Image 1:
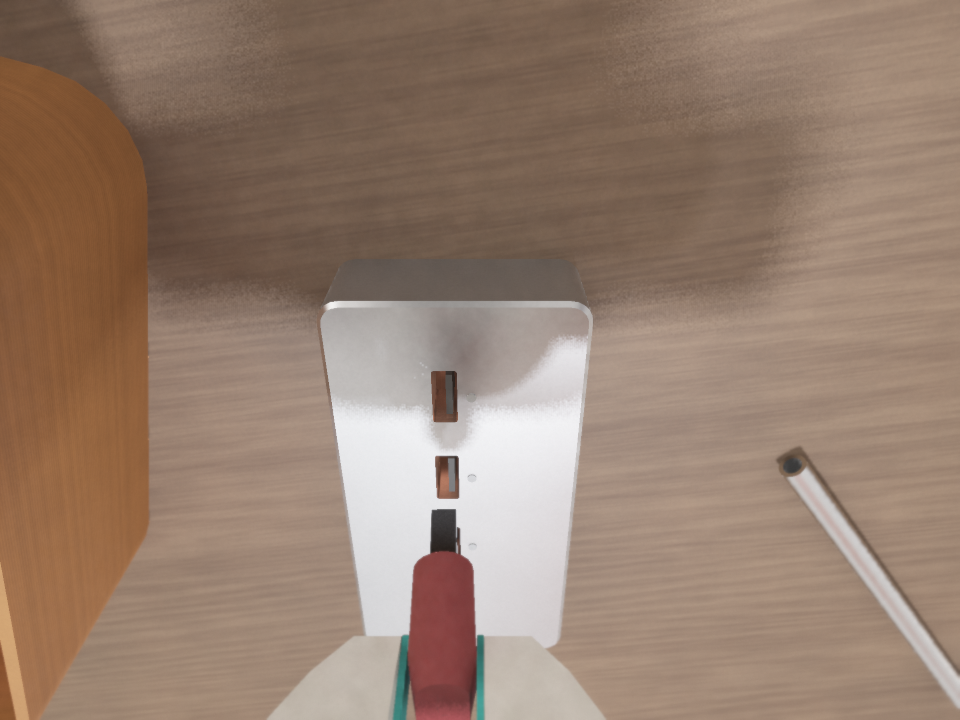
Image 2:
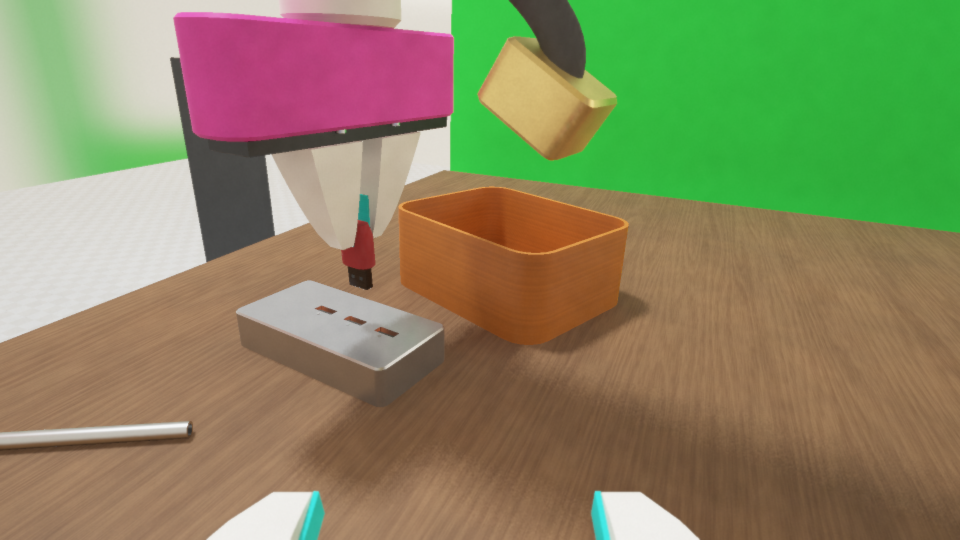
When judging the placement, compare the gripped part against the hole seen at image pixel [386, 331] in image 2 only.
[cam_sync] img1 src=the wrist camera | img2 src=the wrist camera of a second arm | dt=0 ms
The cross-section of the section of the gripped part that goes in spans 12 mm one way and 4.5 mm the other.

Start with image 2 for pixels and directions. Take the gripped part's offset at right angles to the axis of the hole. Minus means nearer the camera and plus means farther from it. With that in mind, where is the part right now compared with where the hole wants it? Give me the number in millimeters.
+10.0 mm

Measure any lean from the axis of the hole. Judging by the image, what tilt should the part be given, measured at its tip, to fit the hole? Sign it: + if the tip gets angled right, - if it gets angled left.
-2°

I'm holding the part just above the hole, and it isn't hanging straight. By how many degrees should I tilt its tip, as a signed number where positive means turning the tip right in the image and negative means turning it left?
-2°

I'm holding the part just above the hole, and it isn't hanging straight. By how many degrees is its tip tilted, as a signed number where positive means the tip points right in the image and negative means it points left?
2°

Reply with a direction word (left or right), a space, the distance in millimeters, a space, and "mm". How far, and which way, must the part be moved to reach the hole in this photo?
right 11.4 mm

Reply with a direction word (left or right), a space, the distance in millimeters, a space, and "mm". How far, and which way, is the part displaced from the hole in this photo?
left 11.4 mm
